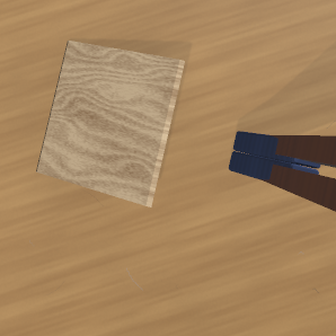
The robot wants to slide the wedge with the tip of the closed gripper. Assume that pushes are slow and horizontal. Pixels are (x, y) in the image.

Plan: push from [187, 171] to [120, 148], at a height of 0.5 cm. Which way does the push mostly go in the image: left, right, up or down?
left

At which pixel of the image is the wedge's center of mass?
[117, 121]

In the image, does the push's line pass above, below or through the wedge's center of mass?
Below it

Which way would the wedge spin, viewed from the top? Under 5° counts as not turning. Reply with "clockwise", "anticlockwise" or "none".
clockwise
